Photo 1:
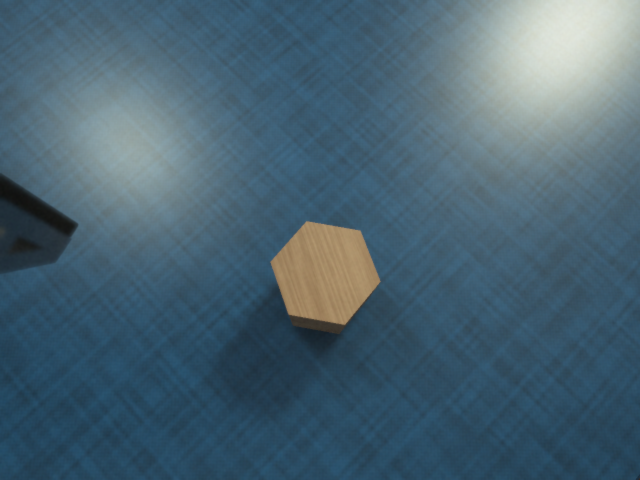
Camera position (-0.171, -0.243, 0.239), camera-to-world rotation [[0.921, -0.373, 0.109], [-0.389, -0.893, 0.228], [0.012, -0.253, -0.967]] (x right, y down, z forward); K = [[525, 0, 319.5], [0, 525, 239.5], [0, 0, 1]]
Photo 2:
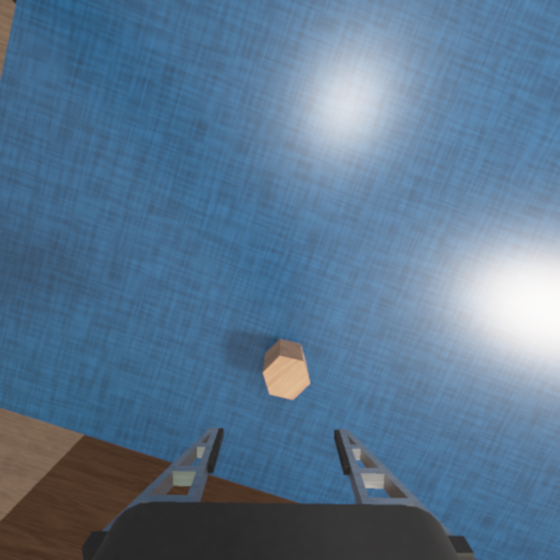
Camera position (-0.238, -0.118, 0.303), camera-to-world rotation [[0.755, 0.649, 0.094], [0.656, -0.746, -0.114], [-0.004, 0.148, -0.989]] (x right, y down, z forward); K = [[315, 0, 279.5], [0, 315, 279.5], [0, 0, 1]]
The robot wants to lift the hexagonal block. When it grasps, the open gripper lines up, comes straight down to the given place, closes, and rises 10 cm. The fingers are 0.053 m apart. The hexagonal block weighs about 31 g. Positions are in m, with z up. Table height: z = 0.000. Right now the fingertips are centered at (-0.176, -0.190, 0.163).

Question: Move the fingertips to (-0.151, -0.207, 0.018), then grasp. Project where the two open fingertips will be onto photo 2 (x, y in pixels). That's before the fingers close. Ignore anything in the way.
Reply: (260, 364) and (316, 365)

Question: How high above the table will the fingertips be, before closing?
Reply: 0.018 m

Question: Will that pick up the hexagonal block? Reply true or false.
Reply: true
